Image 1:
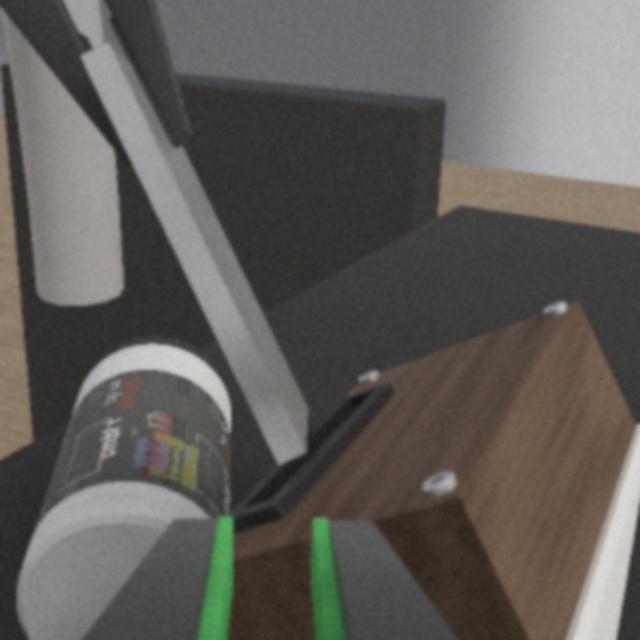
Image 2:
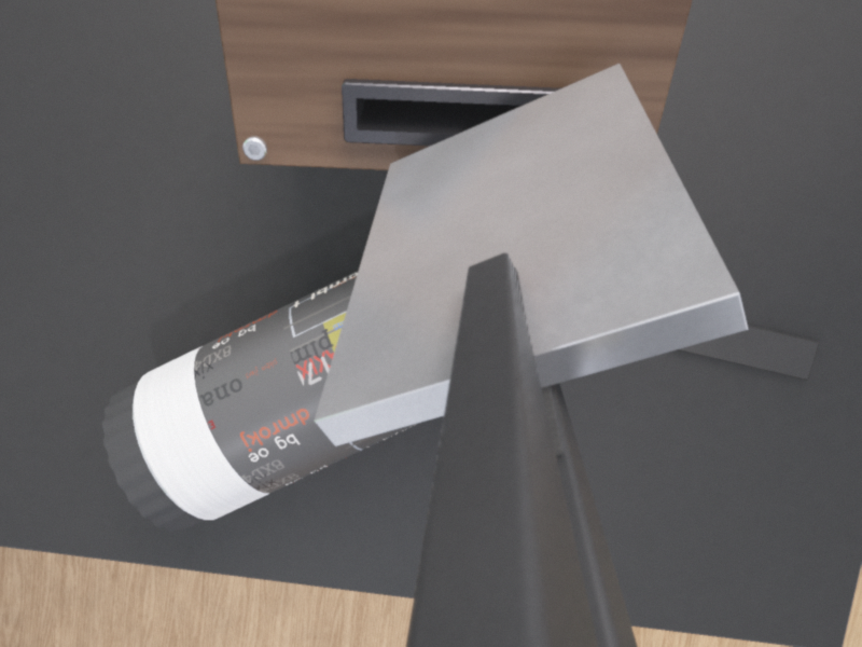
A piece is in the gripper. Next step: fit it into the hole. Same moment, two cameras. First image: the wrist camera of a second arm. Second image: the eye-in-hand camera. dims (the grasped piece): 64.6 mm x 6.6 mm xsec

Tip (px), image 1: (295, 433)
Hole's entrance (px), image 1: (314, 443)
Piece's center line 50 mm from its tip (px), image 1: (208, 252)
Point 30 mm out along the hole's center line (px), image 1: (261, 339)
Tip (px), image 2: (502, 127)
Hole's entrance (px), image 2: (478, 119)
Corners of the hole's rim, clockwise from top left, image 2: (355, 98), (603, 108), (597, 140), (356, 130)
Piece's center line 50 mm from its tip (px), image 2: (505, 219)
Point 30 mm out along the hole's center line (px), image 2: (484, 164)
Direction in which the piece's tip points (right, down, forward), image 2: [0.08, -0.62, 0.78]
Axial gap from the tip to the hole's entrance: 5.7 mm
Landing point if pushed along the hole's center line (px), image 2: (500, 119)
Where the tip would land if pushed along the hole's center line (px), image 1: (305, 453)
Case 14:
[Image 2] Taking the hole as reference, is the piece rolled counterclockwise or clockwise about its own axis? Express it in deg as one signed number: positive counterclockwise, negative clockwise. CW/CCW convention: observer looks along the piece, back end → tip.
28.3
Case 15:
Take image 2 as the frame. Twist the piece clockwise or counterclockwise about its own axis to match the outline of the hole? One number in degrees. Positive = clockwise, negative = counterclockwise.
28.3
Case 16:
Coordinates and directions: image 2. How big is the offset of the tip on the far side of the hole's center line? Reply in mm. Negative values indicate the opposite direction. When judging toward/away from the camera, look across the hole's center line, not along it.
1.4
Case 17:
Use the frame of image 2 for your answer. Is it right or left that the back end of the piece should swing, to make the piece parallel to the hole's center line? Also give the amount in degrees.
Right, 3.8 degrees
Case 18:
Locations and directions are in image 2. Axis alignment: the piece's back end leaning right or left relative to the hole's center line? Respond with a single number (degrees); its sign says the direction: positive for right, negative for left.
-3.8
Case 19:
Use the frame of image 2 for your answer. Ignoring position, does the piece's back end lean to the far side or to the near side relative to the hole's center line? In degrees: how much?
0.0 degrees
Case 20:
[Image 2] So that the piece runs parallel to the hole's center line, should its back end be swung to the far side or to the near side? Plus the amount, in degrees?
0.0 degrees
